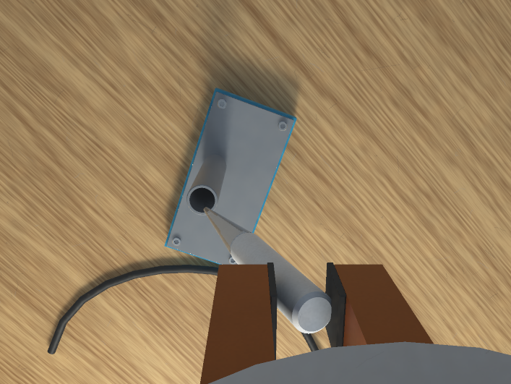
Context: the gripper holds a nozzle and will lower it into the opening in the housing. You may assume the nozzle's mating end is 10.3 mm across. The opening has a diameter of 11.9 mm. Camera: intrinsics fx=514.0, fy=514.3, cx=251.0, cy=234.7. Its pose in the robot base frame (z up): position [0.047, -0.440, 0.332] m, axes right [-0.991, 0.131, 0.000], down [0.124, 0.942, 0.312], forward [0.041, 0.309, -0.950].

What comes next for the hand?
Swing the nozzle's rear end 19.4° to the left, pivoting on its tip. Shift the nozzle 5 mm to the left and 4 mm toward the bottom of the picture. Then slide it straight in.

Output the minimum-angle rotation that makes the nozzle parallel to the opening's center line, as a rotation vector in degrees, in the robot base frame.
[2, 19, 0]

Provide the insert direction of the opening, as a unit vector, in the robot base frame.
[0.00, 0.00, -1.00]

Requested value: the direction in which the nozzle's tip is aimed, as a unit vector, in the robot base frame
[0.33, -0.04, -0.94]

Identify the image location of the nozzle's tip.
[206, 209]

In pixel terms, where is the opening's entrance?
[202, 200]

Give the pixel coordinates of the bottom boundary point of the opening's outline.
[202, 212]

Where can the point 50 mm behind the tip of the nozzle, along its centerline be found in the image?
[246, 248]

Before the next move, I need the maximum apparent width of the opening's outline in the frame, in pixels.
26 px

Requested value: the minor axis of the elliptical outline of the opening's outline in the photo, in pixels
24 px

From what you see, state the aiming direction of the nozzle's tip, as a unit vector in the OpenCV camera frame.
[-0.33, -0.29, 0.90]

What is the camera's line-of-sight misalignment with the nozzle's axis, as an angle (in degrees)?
20.5°

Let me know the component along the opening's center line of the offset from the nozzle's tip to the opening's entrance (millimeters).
31 mm

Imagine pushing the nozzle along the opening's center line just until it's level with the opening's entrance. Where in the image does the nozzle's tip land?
[211, 191]
